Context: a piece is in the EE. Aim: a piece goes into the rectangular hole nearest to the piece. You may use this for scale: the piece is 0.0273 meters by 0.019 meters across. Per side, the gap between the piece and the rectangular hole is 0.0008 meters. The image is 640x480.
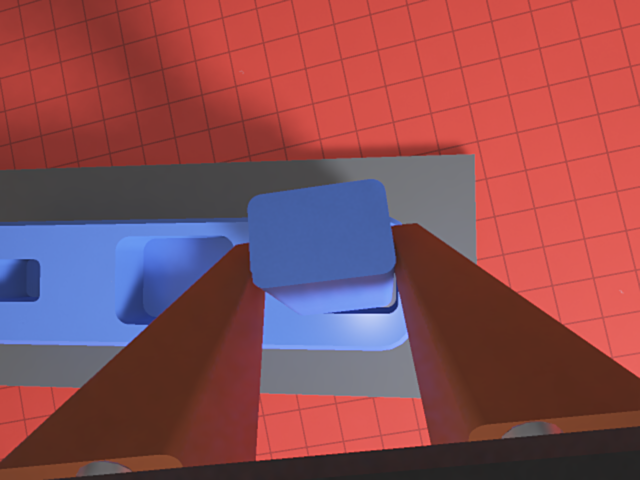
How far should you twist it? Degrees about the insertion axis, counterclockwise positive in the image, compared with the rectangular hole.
-7

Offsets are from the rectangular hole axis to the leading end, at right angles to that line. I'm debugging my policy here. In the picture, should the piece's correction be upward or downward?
Downward

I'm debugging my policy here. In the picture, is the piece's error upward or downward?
Upward

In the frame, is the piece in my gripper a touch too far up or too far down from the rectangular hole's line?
up

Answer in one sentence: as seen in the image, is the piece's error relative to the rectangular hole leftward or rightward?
Its error is leftward.

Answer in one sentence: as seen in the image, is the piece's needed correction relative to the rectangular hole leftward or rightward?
Its needed correction is rightward.

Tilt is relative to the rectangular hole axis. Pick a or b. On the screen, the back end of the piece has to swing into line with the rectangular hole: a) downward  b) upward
a

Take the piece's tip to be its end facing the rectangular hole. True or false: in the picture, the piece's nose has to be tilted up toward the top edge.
True
